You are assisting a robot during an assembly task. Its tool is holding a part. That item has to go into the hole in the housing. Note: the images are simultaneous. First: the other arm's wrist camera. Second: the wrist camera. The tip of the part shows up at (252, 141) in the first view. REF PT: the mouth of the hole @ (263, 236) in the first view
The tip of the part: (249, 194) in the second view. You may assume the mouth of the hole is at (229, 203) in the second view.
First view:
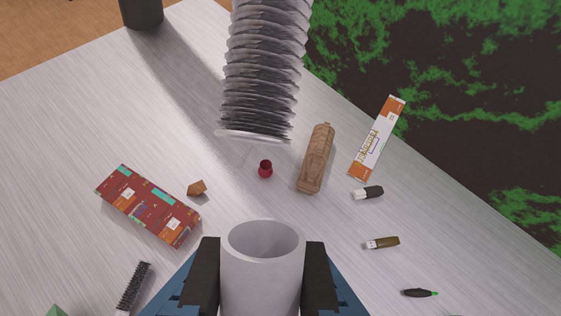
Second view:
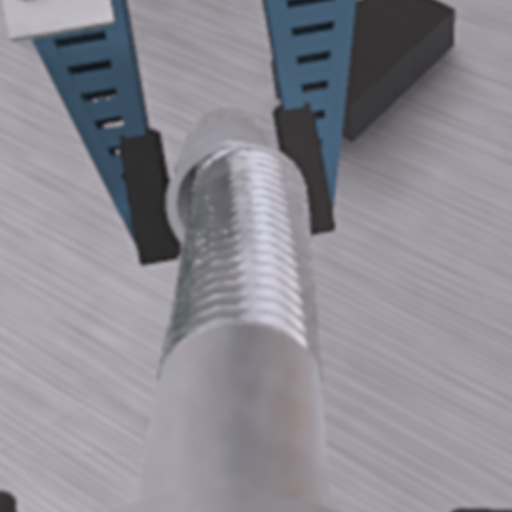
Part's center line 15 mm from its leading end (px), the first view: (263, 67)
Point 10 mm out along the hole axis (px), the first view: (266, 197)
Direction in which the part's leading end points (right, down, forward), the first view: [-0.15, 0.99, 0.01]
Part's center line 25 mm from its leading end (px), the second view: (245, 277)
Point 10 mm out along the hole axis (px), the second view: (230, 212)
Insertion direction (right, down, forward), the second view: [-0.07, -0.14, 0.99]
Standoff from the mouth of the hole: 23.5 mm
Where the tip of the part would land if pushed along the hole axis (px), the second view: (245, 174)
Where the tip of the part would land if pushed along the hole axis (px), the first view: (248, 245)

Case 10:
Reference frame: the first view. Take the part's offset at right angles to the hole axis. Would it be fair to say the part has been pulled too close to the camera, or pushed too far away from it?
pulled

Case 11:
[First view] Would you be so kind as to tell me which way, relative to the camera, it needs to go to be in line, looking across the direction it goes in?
Away from the camera

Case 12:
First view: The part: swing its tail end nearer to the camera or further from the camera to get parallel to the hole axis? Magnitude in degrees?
14 deg nearer

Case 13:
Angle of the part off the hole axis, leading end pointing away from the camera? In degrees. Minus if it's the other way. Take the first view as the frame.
-14

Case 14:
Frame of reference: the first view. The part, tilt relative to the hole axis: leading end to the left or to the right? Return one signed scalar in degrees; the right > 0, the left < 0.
-5

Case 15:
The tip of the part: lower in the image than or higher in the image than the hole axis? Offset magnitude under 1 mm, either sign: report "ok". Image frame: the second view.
Higher

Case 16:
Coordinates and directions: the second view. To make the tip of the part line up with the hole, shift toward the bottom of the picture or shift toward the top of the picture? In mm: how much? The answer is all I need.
4.7 mm down
